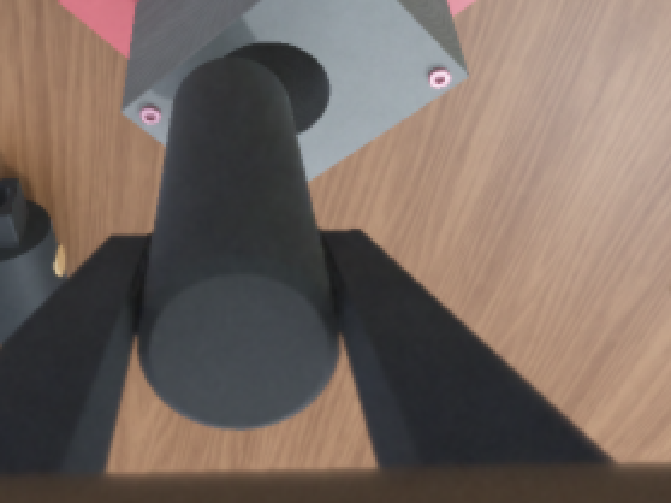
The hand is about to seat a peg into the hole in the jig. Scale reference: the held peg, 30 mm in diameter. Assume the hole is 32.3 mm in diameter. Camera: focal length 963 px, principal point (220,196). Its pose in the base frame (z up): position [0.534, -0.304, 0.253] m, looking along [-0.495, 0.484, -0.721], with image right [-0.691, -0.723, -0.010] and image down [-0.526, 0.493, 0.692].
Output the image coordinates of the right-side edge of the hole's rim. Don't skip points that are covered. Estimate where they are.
(330,92)
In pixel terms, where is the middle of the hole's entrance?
(267,94)
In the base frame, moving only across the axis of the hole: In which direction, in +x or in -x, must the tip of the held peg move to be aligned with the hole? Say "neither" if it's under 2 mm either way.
-x
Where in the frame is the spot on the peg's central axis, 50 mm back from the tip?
(233,188)
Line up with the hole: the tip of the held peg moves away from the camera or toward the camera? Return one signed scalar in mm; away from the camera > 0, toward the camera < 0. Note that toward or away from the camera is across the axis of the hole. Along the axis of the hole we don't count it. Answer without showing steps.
-1
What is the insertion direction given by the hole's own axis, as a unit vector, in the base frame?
[0.00, 0.00, -1.00]
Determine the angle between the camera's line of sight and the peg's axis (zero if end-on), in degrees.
18.0°
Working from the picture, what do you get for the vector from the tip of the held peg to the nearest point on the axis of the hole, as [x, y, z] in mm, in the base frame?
[-5.8, -7.4, 0.0]
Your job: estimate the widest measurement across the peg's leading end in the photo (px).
103 px
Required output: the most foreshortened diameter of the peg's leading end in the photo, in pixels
97 px
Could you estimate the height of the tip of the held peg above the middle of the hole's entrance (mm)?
7 mm
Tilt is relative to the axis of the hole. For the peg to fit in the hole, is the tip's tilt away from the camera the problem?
Yes
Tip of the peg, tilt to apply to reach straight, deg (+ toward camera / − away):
20.8°
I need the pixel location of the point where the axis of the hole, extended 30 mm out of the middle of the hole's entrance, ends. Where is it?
(270,173)
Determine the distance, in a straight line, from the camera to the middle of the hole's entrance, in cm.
24.9 cm
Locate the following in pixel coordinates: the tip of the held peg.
(231,112)
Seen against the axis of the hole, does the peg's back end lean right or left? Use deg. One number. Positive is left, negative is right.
-1.3
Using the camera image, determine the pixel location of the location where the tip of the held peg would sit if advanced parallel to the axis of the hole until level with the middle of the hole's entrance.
(231,96)
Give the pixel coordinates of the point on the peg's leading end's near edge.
(229,62)
